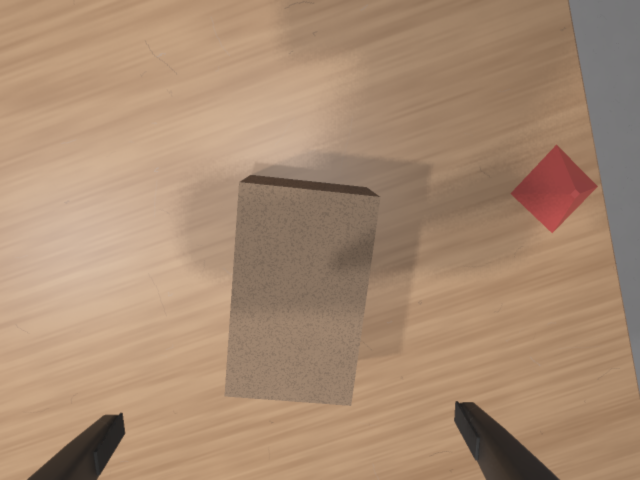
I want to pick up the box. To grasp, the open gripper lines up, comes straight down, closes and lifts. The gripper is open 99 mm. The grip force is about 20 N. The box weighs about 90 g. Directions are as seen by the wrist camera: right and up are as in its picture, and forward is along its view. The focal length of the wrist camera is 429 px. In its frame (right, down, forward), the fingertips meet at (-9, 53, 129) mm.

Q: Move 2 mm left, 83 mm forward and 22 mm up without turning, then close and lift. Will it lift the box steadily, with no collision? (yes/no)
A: no

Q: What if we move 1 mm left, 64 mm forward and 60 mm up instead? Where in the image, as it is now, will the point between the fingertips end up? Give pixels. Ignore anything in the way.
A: (298, 225)

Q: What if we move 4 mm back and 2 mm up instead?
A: (290, 416)

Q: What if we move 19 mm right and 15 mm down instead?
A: (356, 466)

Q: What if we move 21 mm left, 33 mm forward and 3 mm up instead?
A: (241, 373)

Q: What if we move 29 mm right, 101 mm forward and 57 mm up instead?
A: (358, 232)
